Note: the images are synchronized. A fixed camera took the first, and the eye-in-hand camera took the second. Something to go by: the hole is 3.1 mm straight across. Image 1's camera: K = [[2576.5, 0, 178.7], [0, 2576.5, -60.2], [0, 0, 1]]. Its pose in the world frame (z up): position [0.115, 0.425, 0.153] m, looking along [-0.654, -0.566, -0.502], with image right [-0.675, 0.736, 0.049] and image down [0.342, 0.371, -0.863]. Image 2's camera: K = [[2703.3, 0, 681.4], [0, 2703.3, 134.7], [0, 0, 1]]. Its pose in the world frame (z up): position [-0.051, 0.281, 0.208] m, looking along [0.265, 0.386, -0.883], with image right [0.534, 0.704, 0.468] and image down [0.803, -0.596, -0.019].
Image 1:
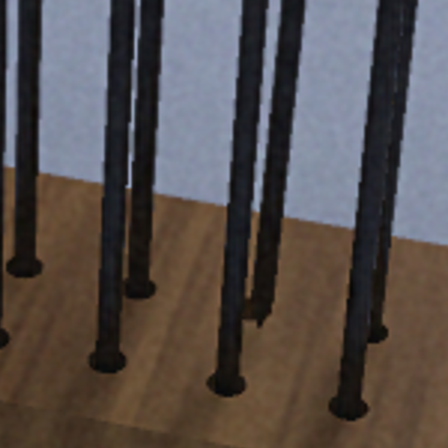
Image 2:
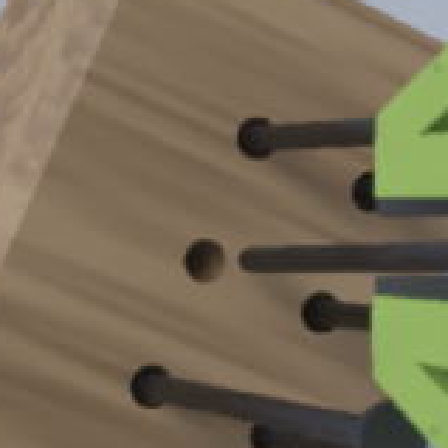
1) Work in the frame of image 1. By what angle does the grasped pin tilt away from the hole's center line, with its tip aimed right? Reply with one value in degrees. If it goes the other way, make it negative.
-1
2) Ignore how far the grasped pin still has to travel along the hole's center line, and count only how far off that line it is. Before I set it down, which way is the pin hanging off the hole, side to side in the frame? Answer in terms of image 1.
Right
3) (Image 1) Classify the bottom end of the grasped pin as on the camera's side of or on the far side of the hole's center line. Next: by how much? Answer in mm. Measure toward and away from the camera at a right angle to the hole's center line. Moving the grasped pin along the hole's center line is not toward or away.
camera's side, 2.3 mm
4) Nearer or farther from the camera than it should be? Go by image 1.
nearer
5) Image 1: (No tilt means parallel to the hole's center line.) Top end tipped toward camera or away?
away
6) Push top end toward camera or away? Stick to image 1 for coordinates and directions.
toward
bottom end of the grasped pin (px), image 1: (259, 327)
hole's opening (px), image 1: (252, 309)
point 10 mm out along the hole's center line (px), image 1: (260, 206)
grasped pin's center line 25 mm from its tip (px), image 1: (288, 52)
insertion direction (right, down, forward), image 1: [-0.05, 0.86, 0.50]
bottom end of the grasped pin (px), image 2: (239, 260)
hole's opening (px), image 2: (205, 261)
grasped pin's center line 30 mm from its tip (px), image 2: (389, 258)
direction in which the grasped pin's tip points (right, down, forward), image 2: [-0.45, 0.05, 0.89]
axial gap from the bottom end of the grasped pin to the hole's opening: 0.2 mm
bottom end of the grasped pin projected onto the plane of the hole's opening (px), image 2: (238, 260)
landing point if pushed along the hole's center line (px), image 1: (259, 328)
